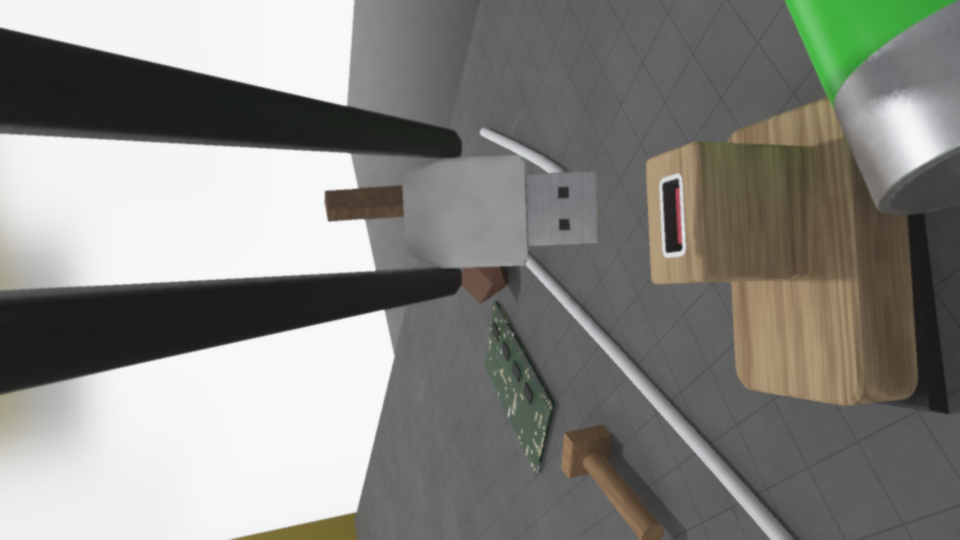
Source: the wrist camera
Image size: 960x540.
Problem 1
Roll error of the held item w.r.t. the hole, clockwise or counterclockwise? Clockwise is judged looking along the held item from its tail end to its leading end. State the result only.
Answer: clockwise

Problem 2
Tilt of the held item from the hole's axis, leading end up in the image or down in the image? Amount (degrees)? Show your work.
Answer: Leading end at (596, 207)
30 mm back along its center line: (419, 214)
If it were straight, that would be at (422, 205)
The difference has a component of 9.0 px down in the image
At about 6.19 px/mm, that's 9.0 / 6.19 = 1.5 mm
Its tail end leans asin(1.5 / 30) = 3° that way, so its leading end points up in the image
So: up, 3°

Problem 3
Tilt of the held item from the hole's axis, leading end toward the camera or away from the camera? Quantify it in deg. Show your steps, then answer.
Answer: If it were straight, the held item would be seen about 62° from end-on
It's seen about 82° from end-on
Its tail end leans 82 - 62 = 20° away from the camera, so its leading end points toward the camera
So: toward, 20°

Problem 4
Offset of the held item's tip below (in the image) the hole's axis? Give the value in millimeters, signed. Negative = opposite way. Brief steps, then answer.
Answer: Leading end at (596, 207), hole at (672, 216)
Gap along the axis ≈ 14.8 mm
Pushed straight in, it lands at (671, 207)
Its miss has a component of 8.3 px up in the image
Scale that way ≈ 5.73 px/mm
Offset = 8.3 / 5.73 = 1.4 mm
So: -1.4

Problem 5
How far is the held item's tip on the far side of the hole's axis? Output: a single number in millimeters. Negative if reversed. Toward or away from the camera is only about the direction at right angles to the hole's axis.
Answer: 0.2
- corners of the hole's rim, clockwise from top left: (662, 182), (679, 177), (683, 251), (665, 253)
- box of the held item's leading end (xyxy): [593, 170, 599, 243]
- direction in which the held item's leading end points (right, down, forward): [1.00, -0.04, -0.04]
